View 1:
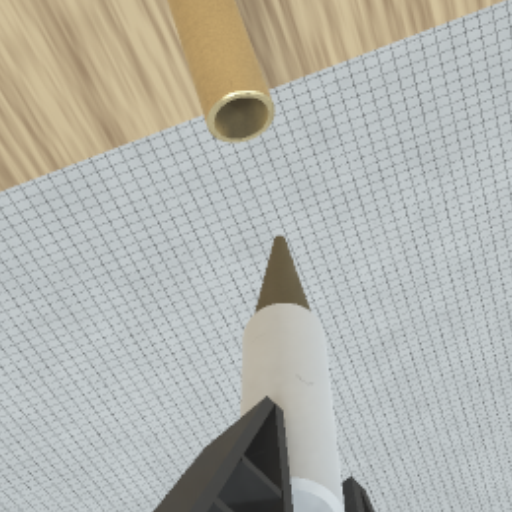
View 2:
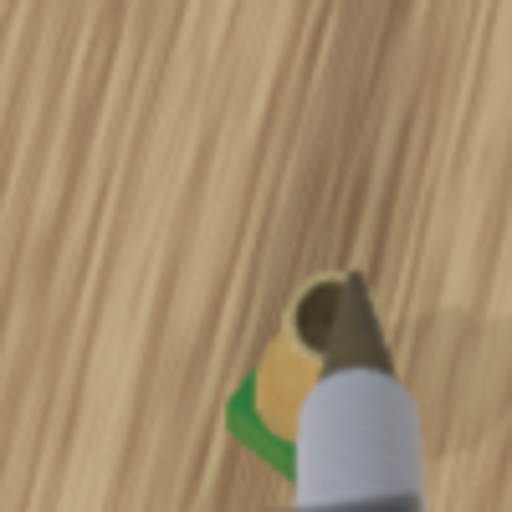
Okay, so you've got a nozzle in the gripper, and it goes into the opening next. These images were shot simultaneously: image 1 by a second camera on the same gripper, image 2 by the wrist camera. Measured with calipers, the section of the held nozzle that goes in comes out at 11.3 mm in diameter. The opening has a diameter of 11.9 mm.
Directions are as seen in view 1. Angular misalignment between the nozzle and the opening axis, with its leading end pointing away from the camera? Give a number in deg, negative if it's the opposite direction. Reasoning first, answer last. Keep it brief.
If it were straight, the nozzle would be seen about 51° from end-on
It's seen about 21° from end-on
Its rear end leans 51 - 21 = 30° toward the camera, so its leading end points away from the camera
Final answer: 30

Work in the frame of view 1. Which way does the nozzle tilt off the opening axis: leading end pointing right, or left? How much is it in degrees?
right, 6°
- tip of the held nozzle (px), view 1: x=279, y=240
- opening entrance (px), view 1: x=241, y=118
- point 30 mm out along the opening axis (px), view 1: x=276, y=220
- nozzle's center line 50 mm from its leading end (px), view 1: x=284, y=353
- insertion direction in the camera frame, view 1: [-0.24, -0.71, 0.66]
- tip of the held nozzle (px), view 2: x=354, y=277
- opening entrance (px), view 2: x=333, y=318
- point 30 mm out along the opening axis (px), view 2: x=346, y=284
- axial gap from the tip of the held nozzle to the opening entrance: 34.8 mm
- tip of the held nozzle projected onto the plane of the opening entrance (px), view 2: x=339, y=317
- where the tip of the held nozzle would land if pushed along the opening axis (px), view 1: x=238, y=120
